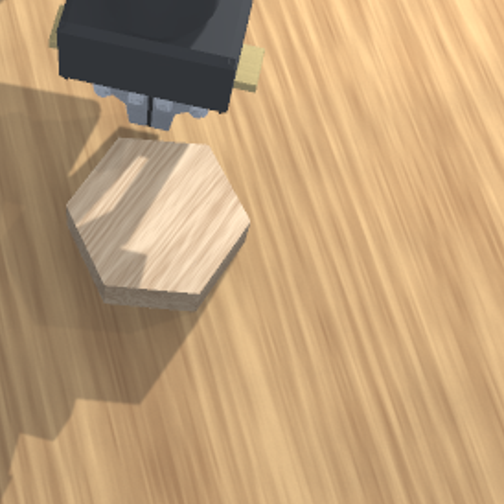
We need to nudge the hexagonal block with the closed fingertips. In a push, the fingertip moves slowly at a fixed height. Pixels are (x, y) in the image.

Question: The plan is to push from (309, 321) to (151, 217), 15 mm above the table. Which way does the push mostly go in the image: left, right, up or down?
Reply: left

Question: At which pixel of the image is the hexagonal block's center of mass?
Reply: (156, 223)

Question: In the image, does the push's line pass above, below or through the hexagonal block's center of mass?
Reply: Through it

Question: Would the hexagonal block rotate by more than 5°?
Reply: No.
